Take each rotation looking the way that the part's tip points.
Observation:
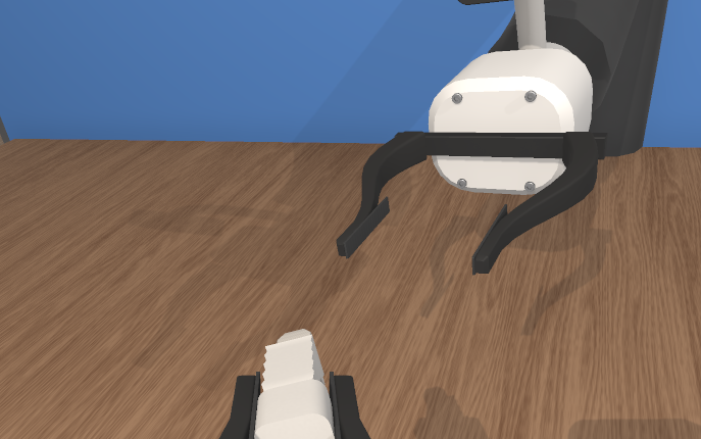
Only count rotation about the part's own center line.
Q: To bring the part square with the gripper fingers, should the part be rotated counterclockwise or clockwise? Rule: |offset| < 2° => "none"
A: clockwise
